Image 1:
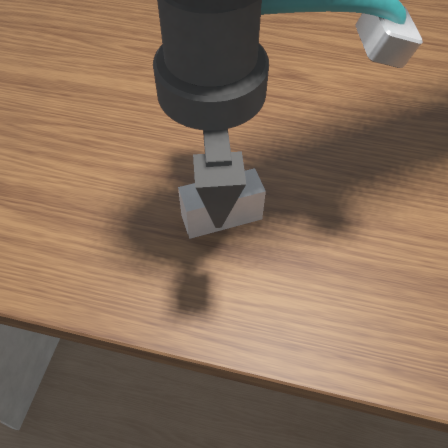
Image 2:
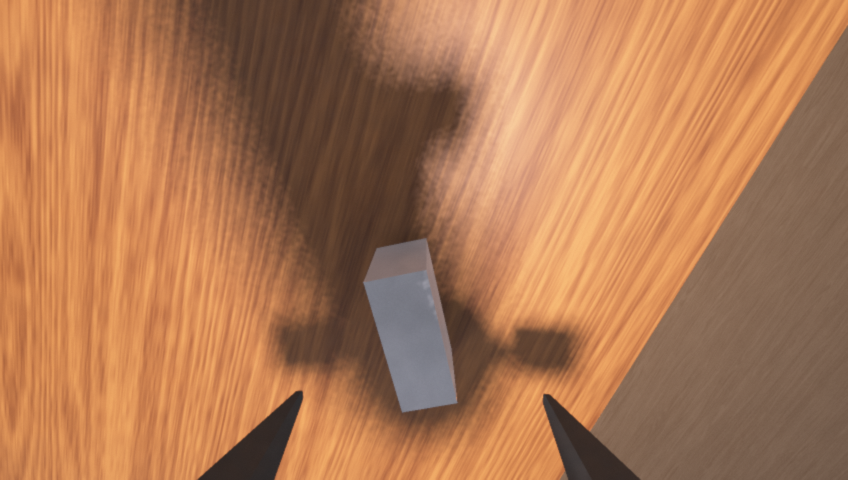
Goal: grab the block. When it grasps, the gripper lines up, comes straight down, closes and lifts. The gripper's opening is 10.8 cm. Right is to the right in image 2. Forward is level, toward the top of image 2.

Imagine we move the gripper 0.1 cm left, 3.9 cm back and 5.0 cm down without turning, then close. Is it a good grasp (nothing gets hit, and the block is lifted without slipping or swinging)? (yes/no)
no

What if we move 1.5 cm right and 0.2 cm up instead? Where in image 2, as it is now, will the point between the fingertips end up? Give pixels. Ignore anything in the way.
(457, 399)

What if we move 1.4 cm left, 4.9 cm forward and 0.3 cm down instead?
(389, 294)

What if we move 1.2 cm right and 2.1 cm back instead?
(448, 431)

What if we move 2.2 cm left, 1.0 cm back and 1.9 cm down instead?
(379, 384)
